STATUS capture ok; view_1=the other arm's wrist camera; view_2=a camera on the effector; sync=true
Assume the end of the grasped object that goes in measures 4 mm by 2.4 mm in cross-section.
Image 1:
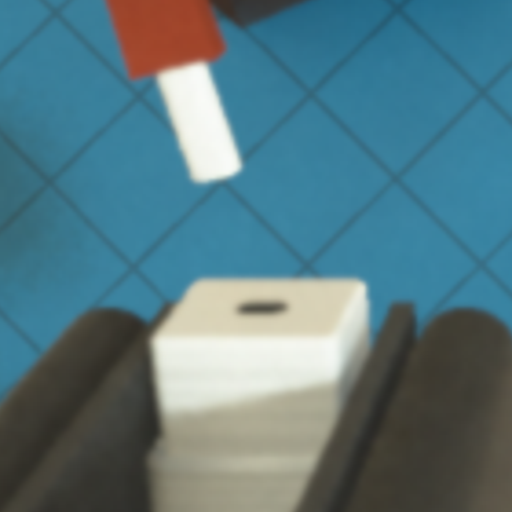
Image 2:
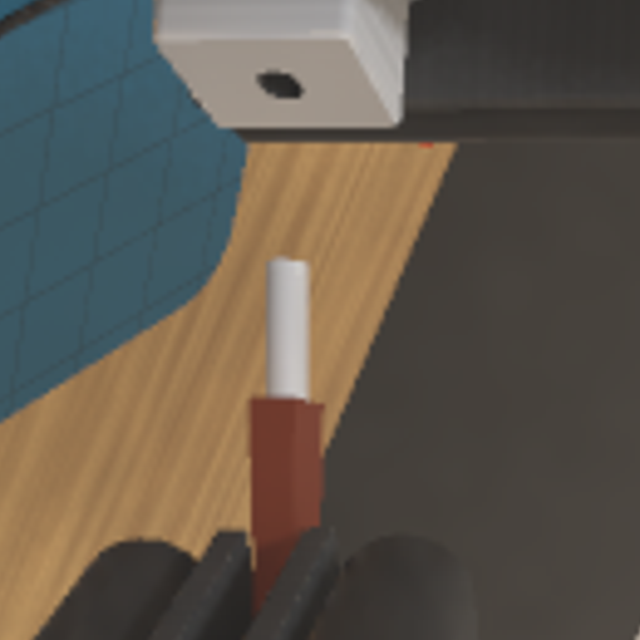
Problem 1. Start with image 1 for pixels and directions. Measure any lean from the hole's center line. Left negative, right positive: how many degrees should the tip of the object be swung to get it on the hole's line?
-12.8°

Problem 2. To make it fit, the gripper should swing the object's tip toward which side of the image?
Left

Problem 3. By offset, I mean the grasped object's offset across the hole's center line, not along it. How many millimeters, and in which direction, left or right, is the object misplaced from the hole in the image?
2 mm, left

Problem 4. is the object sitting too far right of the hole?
no
